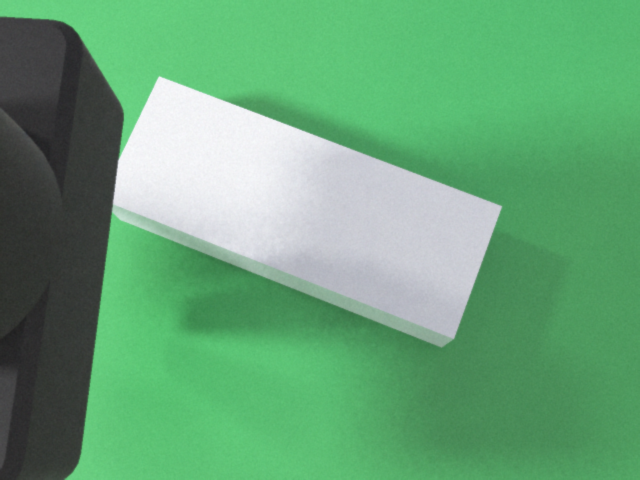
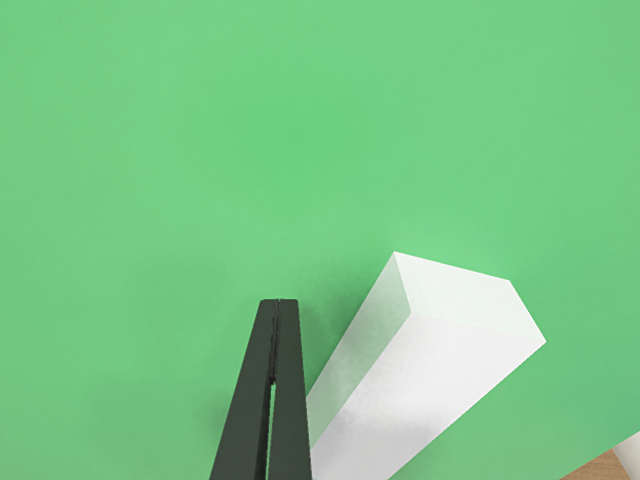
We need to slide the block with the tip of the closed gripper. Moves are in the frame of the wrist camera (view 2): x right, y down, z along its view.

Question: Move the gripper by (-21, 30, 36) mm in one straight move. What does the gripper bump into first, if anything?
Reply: Nothing

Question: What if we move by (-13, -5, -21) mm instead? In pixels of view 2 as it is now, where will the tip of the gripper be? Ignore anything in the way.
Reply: (225, 298)

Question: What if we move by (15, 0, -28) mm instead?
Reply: (324, 321)

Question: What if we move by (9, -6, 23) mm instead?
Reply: (307, 277)

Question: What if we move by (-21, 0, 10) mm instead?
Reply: (225, 298)

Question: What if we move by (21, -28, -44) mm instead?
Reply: (352, 208)
